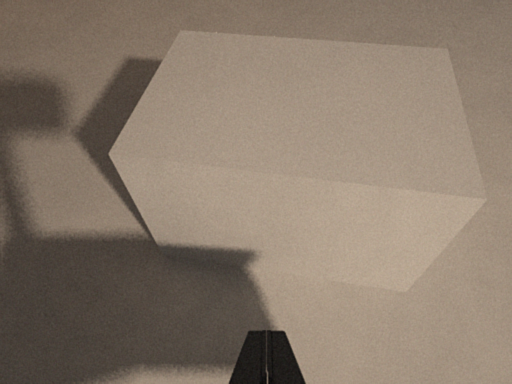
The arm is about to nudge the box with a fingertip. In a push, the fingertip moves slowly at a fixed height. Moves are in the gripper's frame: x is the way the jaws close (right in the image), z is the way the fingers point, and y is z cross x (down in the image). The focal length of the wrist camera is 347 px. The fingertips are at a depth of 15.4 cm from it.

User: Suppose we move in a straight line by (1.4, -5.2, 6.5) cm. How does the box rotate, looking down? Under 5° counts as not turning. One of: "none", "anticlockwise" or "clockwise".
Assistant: none

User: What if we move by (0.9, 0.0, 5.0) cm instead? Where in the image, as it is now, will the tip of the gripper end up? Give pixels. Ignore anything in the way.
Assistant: (281, 277)

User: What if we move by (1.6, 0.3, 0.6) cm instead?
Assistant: (300, 330)

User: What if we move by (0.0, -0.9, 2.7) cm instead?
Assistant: (265, 284)
